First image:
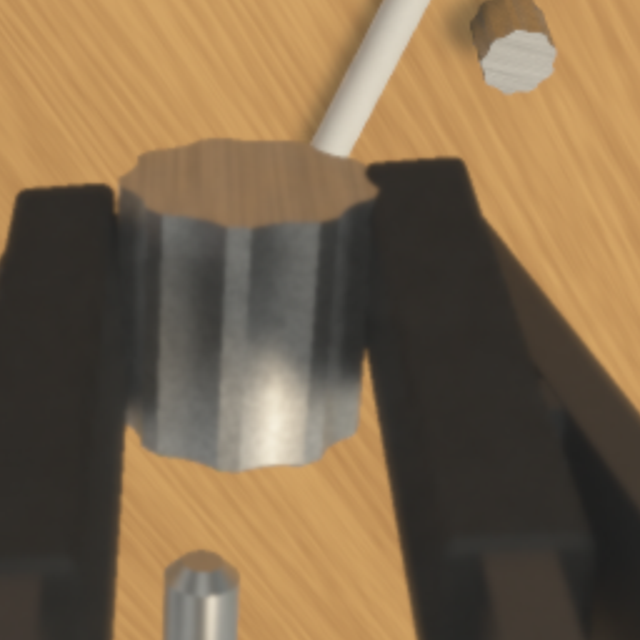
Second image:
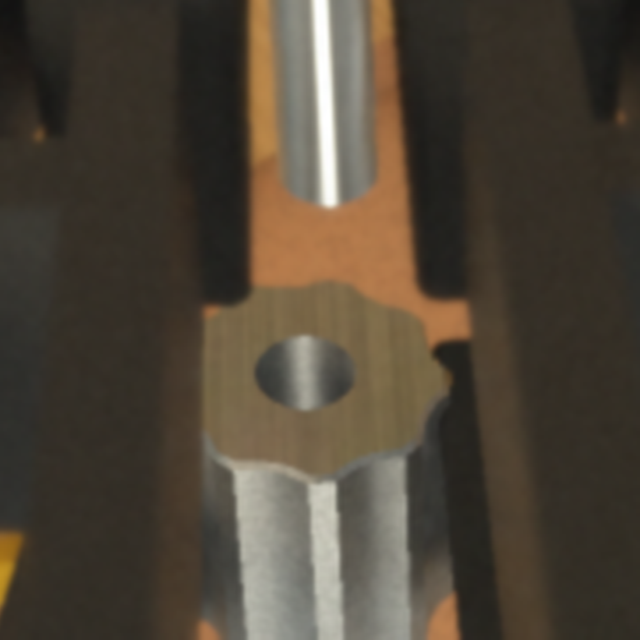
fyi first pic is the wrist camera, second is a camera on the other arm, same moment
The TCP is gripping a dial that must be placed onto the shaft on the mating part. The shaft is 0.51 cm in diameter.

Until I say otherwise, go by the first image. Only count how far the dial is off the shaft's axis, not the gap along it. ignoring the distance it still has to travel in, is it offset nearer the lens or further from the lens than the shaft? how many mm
nearer the lens, 1.2 mm

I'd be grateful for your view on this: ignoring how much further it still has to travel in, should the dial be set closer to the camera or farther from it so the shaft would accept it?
farther

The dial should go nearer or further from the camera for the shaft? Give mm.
Further, 1.2 mm.

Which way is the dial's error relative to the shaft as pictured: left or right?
Right

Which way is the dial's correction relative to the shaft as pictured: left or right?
Left
